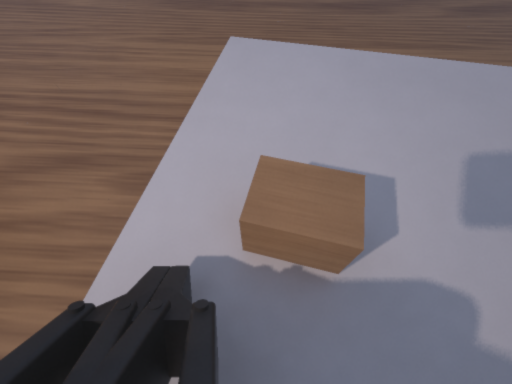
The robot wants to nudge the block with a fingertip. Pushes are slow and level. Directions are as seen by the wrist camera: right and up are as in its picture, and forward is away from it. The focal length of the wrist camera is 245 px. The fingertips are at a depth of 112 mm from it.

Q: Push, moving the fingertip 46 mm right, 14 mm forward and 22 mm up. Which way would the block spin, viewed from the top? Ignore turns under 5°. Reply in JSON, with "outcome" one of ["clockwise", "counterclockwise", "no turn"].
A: {"outcome": "clockwise"}

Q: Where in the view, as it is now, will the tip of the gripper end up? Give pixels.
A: (272, 235)

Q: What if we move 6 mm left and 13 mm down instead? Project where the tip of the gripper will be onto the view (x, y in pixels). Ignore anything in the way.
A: (158, 316)

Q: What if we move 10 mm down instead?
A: (172, 310)
